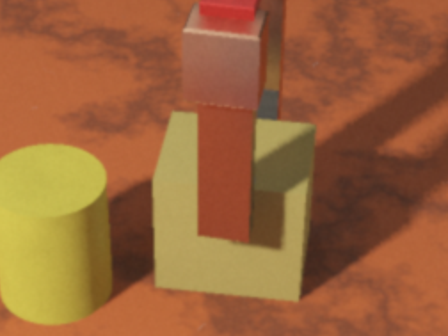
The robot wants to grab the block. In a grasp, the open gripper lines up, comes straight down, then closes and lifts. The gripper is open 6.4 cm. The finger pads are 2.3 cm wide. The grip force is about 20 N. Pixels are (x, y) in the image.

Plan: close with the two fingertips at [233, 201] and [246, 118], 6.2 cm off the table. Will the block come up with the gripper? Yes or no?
Yes
